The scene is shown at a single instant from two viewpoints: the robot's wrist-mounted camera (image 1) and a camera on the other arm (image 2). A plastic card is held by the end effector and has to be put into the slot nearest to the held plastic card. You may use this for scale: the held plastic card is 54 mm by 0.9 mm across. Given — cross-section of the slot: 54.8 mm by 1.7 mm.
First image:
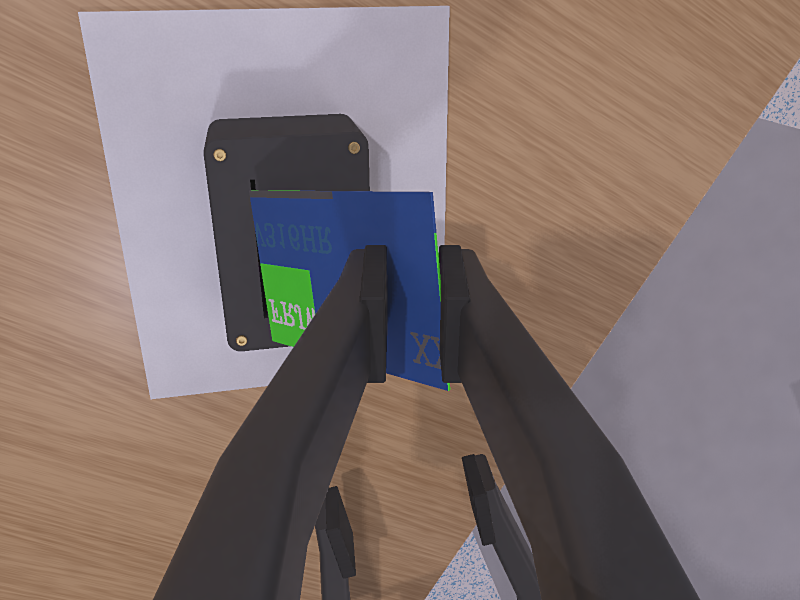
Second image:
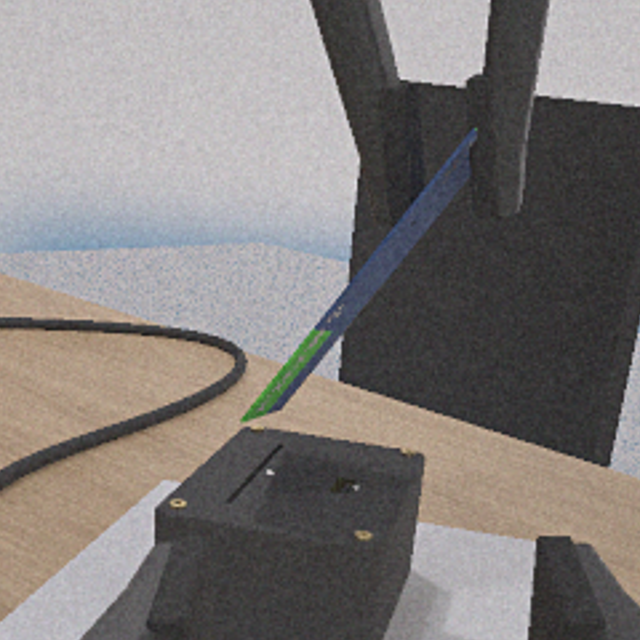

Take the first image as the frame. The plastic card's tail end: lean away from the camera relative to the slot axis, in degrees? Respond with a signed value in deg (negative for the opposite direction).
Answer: -14

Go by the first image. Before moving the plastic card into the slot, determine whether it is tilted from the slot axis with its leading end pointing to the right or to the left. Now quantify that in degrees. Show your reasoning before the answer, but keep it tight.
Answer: Leading end at [261, 267]
50 mm back along its center line: [353, 281]
If it were straight, that would be at [266, 332]
The difference has a component of 90.8 px to the right
At about 3.43 px/mm, that's 90.8 / 3.43 = 26.5 mm
Its tail end leans asin(26.5 / 50) = 32° that way, so its leading end points to the left
So: left, 32°
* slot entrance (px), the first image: [259, 251]
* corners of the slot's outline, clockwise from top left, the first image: [250, 181], [254, 181], [268, 316], [263, 316]
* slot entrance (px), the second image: [256, 471]
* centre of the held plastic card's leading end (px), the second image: [261, 415]
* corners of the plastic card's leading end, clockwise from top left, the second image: [240, 421], [277, 408], [280, 410], [242, 423]
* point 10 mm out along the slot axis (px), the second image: [259, 436]
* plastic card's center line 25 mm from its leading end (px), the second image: [320, 341]
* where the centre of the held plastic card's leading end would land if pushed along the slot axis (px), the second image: [258, 471]
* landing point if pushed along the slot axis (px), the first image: [260, 251]

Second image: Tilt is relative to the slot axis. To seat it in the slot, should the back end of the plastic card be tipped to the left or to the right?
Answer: left
